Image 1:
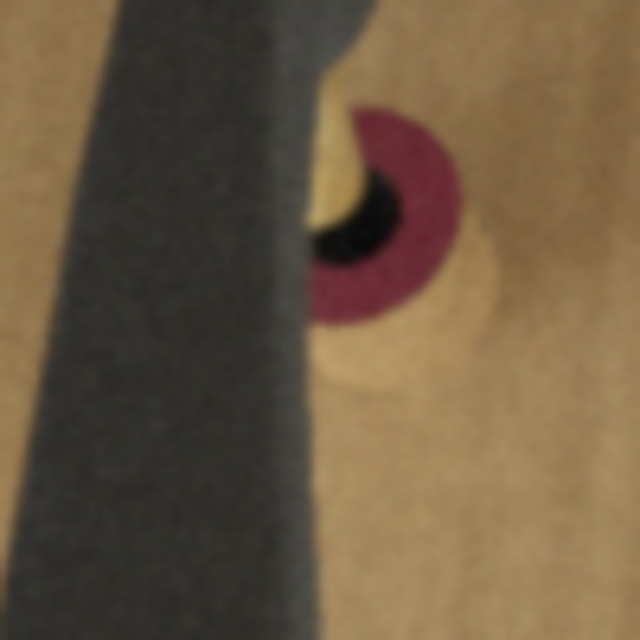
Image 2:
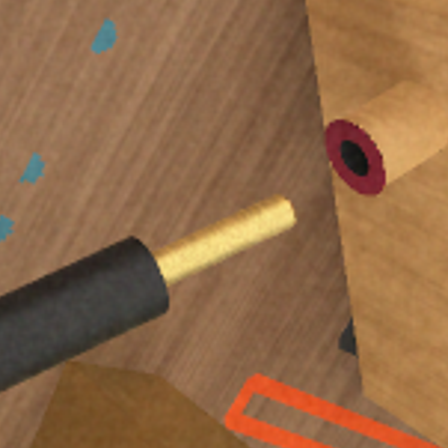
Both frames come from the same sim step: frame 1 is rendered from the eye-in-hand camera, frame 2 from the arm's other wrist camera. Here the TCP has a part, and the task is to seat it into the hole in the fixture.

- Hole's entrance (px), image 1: (348, 215)
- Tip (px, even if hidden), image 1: (312, 186)
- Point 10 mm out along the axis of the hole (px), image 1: (295, 132)
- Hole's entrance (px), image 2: (354, 158)
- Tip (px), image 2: (287, 208)
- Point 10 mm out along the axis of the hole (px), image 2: (285, 202)
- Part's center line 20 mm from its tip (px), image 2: (129, 283)
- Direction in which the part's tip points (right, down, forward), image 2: [0.89, -0.42, 0.20]
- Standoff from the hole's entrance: 11.9 mm
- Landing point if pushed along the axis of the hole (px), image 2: (371, 155)
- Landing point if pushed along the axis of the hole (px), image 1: (374, 283)

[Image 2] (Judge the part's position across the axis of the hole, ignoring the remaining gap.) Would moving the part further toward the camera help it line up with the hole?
No

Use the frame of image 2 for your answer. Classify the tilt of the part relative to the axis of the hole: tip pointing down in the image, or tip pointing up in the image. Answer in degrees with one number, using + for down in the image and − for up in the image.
7

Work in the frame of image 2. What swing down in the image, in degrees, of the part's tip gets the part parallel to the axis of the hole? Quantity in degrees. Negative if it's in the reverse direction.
-7

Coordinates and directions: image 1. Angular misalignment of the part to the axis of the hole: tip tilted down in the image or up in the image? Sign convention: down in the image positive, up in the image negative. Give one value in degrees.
4
